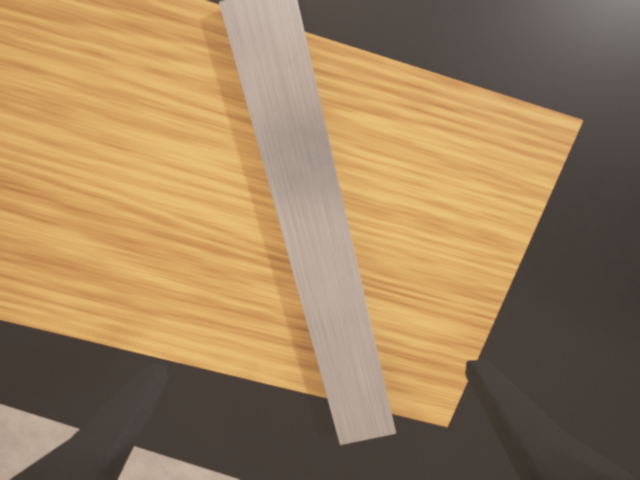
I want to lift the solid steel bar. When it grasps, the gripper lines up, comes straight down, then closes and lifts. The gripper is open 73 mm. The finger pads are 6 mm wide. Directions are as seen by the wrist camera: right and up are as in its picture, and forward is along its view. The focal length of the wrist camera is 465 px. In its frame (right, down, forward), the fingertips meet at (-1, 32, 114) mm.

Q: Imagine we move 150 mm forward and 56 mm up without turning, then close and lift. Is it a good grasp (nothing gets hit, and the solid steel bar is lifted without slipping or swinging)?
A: No.

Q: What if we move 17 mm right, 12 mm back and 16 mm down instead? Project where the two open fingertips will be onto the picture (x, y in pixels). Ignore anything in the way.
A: (228, 462) and (561, 457)

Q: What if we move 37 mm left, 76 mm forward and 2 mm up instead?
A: (136, 315) and (315, 312)
